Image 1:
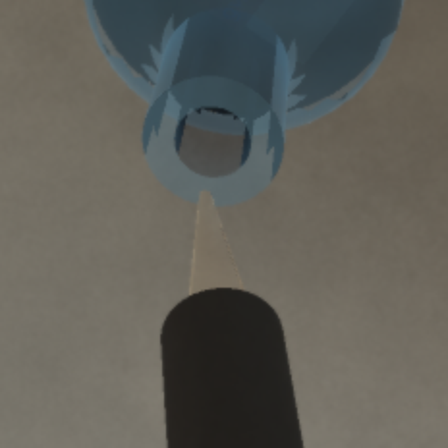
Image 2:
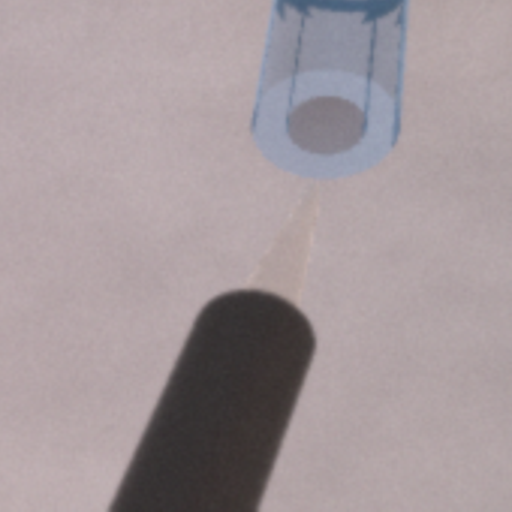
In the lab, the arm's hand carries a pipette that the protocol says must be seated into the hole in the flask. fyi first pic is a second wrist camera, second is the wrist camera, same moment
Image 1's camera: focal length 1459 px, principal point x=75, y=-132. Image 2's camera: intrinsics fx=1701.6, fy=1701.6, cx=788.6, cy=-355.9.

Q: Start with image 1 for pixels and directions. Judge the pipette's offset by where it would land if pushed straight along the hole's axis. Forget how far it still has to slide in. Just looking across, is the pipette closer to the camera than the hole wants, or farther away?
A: farther away

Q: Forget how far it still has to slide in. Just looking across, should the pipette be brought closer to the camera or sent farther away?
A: closer

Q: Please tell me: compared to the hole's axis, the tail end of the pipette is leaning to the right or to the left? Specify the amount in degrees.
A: right, 10°

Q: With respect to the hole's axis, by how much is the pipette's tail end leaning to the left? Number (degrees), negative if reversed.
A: -10

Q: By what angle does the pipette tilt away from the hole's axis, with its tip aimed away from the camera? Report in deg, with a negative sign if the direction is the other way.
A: -7

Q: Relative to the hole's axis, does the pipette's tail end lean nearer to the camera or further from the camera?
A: further
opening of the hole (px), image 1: x=212, y=142
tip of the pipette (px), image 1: x=205, y=195
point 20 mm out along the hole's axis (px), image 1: x=192, y=255
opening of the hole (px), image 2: x=326, y=125
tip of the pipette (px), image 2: x=316, y=186
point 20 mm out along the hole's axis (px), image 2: x=303, y=309
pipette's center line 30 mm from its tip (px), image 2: x=199, y=474
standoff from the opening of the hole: 8.2 mm
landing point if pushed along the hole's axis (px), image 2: x=325, y=116
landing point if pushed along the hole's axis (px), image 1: x=212, y=153
